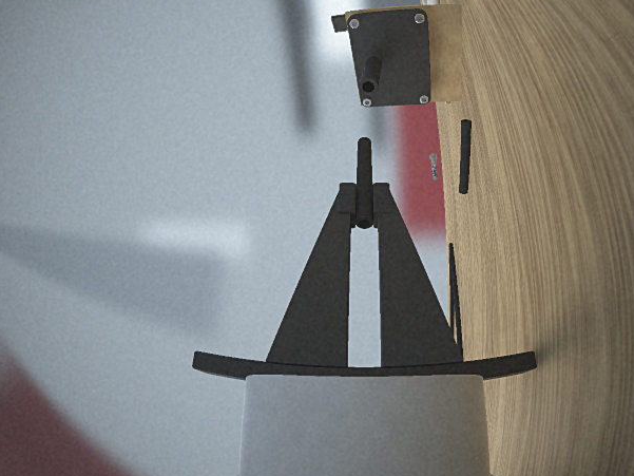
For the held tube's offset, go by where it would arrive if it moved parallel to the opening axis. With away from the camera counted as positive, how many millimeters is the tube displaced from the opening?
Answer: 10 mm

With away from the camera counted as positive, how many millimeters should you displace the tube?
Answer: -10 mm

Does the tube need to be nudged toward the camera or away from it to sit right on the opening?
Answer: Toward it

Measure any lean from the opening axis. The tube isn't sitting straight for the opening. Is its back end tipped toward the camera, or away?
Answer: Toward

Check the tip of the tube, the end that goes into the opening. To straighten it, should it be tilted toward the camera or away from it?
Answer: Toward the camera

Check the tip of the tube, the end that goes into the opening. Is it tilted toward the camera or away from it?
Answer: Away from it

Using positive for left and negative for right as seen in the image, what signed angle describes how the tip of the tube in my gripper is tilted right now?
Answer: 5°

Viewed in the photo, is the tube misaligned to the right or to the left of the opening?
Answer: Right

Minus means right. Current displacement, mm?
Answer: -4 mm

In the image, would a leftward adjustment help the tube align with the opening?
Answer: Yes
